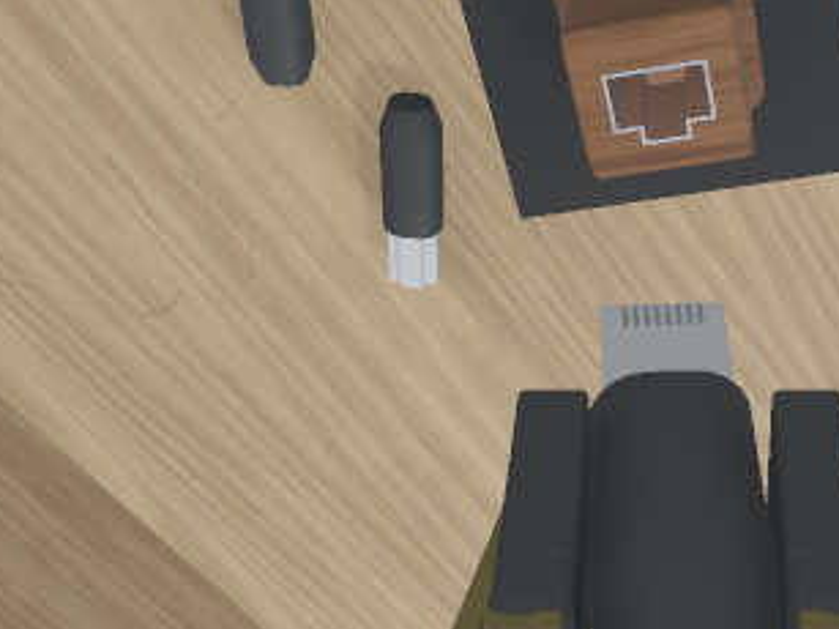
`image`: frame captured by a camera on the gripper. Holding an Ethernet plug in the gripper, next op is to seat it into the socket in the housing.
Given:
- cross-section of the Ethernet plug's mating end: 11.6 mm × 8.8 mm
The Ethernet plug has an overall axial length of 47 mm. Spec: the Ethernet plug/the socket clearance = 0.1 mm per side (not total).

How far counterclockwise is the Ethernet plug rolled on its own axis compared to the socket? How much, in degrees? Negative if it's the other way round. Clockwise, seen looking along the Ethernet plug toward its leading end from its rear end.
-10
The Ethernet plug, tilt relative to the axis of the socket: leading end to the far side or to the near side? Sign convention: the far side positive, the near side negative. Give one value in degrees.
2
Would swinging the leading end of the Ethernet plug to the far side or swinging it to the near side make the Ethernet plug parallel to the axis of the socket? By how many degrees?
2° to the near side
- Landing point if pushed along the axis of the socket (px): [665, 93]
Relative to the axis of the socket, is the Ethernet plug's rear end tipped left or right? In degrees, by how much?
3° right
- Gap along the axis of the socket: 48.6 mm
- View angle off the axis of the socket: 27°
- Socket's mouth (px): [659, 97]
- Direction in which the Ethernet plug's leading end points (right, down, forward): [-0.06, -0.63, 0.77]
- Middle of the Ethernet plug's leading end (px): [661, 331]
